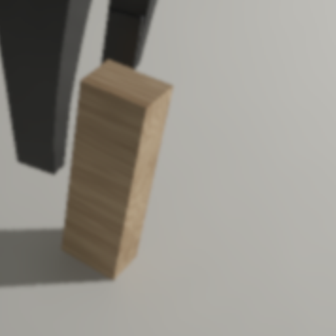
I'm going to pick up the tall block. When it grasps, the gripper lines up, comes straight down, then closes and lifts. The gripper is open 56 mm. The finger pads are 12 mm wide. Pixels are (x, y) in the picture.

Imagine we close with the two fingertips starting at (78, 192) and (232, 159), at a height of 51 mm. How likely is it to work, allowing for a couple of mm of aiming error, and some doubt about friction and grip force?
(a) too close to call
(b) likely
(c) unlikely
c
